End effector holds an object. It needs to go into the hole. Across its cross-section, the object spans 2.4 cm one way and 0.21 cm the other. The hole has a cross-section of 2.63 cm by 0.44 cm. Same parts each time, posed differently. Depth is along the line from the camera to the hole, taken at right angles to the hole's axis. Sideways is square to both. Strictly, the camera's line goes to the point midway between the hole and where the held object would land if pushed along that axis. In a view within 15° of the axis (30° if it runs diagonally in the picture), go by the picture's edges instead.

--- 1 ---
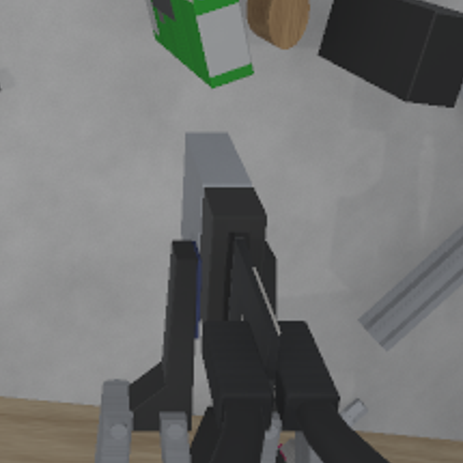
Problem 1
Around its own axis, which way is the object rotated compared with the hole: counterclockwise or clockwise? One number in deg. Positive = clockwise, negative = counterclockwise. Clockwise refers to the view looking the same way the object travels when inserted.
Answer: 0
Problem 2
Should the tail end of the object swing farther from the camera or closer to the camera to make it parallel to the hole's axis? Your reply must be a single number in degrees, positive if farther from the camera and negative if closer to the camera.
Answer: 0
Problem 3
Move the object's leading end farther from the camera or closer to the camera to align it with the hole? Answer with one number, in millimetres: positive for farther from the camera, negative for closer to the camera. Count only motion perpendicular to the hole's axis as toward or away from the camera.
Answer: 0.2
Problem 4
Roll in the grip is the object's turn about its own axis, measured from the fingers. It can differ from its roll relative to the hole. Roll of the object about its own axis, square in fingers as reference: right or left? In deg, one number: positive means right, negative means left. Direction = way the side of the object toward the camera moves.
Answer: 0
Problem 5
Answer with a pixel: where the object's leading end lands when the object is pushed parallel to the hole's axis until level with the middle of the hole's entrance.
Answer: [235, 279]

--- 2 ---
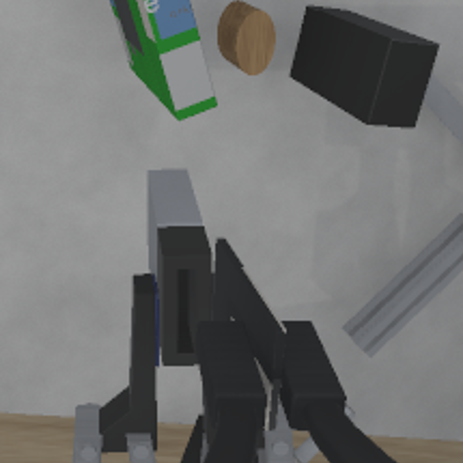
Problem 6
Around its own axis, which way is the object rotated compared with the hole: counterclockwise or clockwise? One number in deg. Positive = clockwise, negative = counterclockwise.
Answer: 2
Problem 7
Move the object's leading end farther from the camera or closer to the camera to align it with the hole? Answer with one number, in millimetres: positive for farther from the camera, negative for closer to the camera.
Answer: 15.0
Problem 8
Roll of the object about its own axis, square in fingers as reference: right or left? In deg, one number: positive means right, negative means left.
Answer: 0
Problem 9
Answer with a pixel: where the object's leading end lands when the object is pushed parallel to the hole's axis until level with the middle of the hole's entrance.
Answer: [210, 258]

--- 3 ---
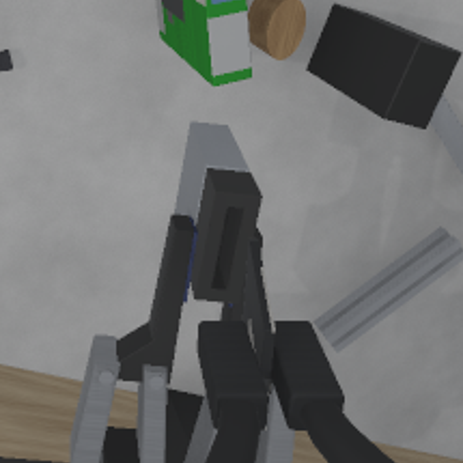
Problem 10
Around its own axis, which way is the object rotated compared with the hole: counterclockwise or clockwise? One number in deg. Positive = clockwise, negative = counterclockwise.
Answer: -7
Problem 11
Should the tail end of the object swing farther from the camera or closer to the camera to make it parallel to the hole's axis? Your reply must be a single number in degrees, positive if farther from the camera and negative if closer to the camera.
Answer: 4
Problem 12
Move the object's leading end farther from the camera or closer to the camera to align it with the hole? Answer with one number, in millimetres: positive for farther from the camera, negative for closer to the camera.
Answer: 5.2
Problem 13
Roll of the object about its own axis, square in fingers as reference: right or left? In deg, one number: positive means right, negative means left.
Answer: 0
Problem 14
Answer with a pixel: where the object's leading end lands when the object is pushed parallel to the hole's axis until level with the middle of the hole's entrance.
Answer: [231, 231]

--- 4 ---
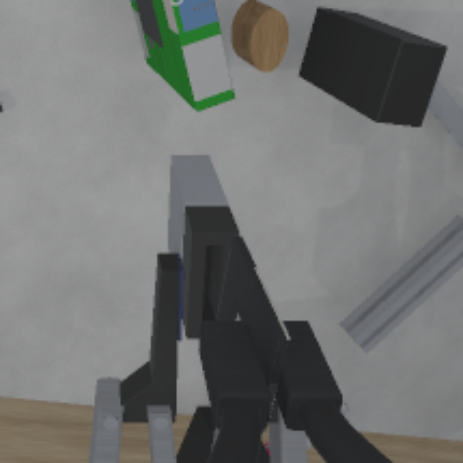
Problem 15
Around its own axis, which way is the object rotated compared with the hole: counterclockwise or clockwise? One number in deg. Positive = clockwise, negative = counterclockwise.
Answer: 6
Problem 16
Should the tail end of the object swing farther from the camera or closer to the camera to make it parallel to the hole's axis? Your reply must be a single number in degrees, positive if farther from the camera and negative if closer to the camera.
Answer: -4
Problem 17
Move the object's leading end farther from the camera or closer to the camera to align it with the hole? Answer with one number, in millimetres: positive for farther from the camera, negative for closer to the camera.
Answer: 16.3
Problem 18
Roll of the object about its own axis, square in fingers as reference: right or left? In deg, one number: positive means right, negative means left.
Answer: 6
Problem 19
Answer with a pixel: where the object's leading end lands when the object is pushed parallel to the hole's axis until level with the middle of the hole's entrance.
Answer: [214, 234]

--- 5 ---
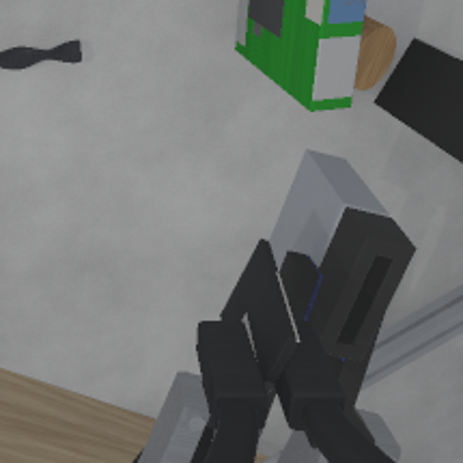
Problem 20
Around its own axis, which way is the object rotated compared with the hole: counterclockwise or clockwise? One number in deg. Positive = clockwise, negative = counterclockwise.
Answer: 5
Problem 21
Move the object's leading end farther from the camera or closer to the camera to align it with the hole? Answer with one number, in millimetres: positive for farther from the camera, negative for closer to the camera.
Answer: 20.2
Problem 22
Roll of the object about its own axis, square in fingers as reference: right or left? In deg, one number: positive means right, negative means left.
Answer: 19
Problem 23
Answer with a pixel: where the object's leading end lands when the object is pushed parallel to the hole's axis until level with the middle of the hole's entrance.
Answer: [243, 276]

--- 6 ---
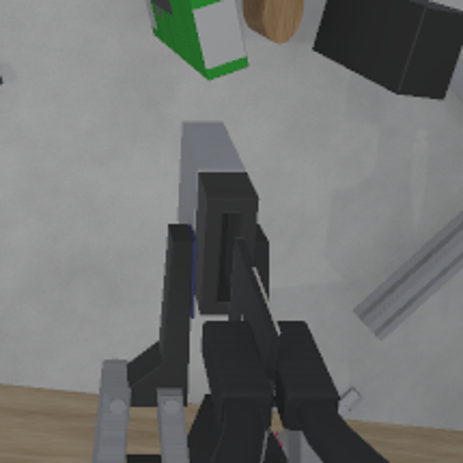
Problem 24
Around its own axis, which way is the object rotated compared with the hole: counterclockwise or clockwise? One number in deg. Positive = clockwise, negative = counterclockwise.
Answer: 0
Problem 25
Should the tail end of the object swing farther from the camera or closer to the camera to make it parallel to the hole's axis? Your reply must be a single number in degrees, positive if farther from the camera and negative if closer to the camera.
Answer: 0
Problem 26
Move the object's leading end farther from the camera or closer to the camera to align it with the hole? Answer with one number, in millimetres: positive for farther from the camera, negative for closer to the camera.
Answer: 0.0
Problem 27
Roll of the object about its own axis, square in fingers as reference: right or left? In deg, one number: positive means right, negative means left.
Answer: 0
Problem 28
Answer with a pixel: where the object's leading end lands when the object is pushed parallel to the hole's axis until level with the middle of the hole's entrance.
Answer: [228, 259]

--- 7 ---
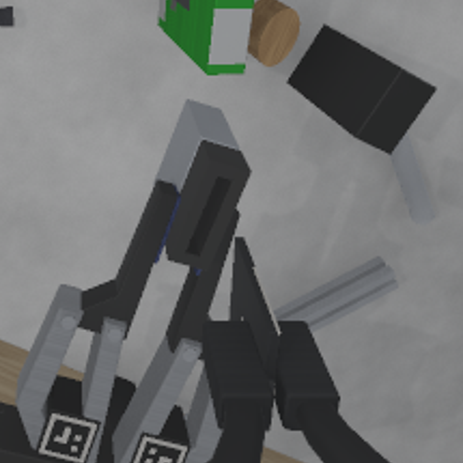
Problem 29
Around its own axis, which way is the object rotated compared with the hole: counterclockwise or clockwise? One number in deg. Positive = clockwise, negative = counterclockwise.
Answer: -18
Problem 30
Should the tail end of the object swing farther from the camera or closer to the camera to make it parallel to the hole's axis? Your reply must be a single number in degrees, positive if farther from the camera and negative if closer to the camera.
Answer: 0
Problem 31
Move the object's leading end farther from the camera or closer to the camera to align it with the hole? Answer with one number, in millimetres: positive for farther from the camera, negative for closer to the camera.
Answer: 2.4
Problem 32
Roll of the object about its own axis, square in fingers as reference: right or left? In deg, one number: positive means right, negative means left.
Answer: 0
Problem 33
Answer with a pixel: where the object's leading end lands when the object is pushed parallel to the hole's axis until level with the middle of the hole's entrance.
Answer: [212, 209]

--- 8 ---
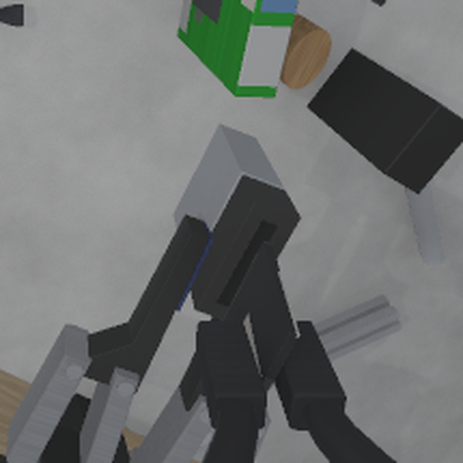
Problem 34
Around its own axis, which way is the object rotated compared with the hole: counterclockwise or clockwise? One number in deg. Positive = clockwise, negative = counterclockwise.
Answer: -2
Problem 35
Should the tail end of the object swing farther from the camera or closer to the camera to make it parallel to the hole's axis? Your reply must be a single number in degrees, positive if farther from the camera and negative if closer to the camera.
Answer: 4
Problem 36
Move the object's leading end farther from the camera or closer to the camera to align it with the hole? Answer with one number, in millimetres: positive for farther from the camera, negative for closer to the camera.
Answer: 1.4
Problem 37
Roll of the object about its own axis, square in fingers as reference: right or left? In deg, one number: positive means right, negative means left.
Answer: 20
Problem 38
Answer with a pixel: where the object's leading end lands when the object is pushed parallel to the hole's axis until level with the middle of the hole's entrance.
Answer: [239, 263]
